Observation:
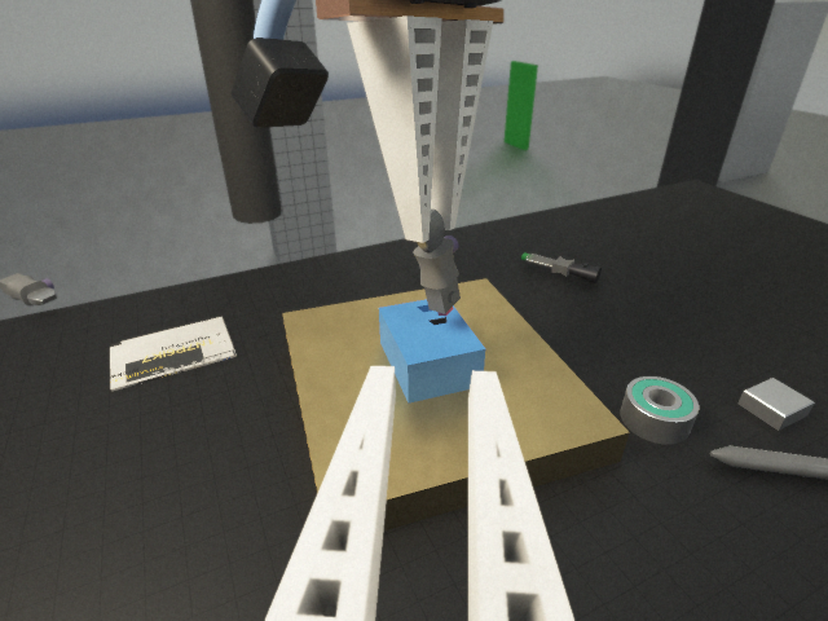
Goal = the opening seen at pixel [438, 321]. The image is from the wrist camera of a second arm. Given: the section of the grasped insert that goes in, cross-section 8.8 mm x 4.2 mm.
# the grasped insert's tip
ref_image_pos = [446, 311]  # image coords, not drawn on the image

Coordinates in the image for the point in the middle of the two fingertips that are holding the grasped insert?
[431, 233]
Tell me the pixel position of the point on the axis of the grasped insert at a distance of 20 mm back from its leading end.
[439, 279]
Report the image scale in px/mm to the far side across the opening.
1.1
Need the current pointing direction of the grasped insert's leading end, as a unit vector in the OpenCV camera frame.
[0.20, 0.79, 0.58]
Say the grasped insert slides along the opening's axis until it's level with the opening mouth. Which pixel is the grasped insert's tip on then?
[446, 326]
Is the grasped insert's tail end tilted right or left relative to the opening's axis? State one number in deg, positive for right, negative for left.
-11
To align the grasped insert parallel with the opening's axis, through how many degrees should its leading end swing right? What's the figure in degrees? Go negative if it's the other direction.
-11
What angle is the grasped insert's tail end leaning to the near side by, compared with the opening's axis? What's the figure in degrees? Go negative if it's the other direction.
+5
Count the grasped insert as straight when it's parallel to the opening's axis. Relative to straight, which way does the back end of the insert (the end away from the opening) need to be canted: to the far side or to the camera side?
Far side
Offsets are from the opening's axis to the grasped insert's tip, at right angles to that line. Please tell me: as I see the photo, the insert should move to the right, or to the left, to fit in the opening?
To the left
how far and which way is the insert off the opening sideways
3.8 mm right
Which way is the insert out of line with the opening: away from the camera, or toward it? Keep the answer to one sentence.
It is out of line toward the camera.
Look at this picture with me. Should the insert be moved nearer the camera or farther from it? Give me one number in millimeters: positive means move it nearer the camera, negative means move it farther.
-4.4 mm
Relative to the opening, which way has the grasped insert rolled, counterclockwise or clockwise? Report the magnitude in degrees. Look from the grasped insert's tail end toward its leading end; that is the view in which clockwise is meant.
Unclear from this view: probably between 6 degrees counterclockwise and 39 degrees counterclockwise. A closer look or another angle would help.
